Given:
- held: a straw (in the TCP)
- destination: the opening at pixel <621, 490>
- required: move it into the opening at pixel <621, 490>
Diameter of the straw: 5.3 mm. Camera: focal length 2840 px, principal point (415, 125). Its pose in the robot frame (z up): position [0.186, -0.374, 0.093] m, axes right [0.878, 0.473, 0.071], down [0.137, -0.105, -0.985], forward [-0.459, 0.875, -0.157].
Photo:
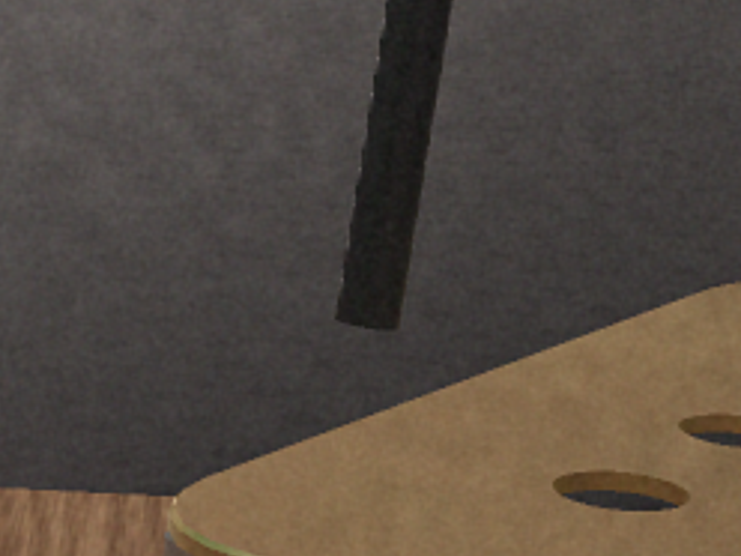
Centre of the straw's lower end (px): (367, 323)
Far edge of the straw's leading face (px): (368, 318)
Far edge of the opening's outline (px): (619, 471)
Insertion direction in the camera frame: [-0.07, 0.99, 0.16]
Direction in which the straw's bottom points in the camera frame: [-0.16, 0.98, 0.07]
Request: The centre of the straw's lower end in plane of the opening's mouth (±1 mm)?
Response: No
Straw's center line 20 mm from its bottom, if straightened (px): (384, 78)
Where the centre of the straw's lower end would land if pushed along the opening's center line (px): (358, 440)
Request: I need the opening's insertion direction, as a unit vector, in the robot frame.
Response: [0.00, 0.00, -1.00]
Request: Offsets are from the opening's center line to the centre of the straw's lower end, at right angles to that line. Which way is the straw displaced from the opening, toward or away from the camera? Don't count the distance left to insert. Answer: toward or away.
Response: away
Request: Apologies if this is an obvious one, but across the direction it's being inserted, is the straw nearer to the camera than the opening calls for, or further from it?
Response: further
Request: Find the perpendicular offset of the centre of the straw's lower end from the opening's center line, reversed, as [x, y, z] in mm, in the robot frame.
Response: [22.7, 1.4, 0.0]
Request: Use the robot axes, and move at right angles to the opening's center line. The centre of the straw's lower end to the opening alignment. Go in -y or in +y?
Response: +y
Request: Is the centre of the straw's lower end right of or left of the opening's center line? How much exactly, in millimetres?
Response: Left, 21.0 mm
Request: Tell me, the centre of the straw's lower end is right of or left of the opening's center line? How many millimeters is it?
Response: Left, 21.0 mm
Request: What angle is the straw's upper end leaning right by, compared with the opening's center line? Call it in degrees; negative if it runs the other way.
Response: 5.0
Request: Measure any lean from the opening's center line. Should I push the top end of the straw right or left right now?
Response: Left
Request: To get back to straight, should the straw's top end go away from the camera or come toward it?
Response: Toward
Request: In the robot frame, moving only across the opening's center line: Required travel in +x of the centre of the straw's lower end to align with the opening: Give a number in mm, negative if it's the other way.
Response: 22.7
